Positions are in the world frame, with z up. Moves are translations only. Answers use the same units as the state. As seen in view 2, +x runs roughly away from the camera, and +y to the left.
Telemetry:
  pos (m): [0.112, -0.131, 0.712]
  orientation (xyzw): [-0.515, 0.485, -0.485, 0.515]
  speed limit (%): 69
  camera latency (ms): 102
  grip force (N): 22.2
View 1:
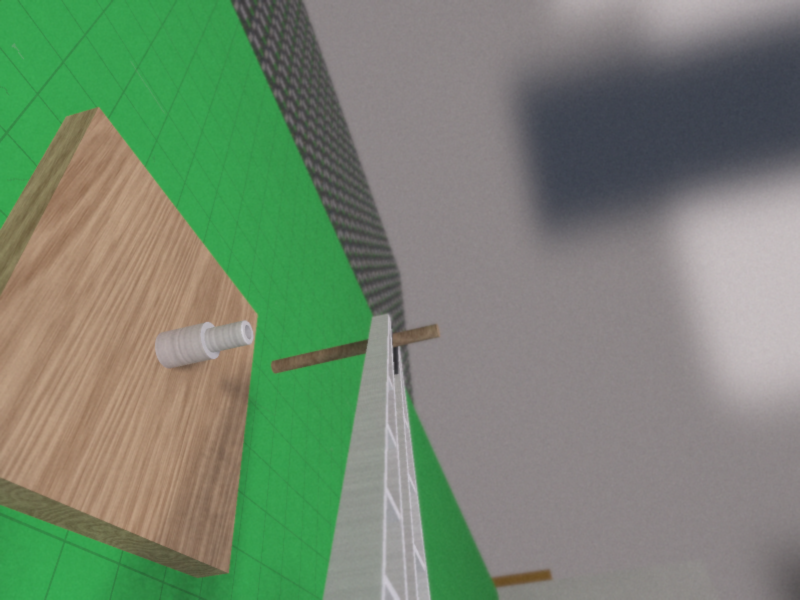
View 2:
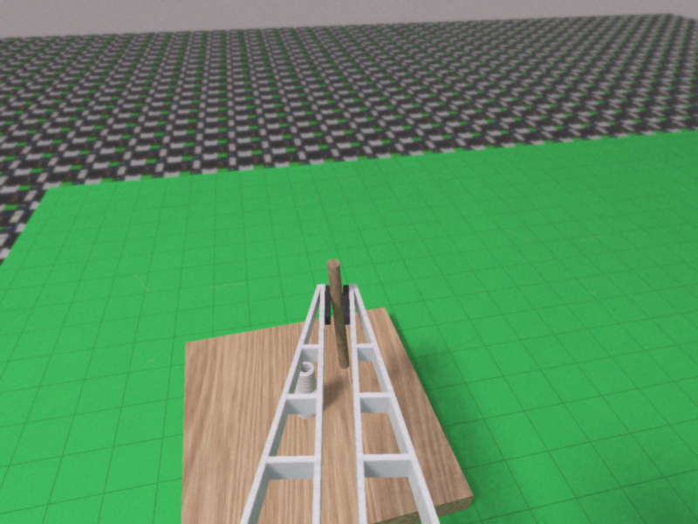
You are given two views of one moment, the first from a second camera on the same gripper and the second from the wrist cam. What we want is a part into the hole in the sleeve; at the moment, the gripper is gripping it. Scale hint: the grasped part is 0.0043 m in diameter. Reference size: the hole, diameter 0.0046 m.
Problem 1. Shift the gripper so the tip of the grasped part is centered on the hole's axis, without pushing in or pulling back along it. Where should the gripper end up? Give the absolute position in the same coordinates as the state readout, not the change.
[0.111, -0.115, 0.712]
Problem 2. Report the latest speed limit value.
69%
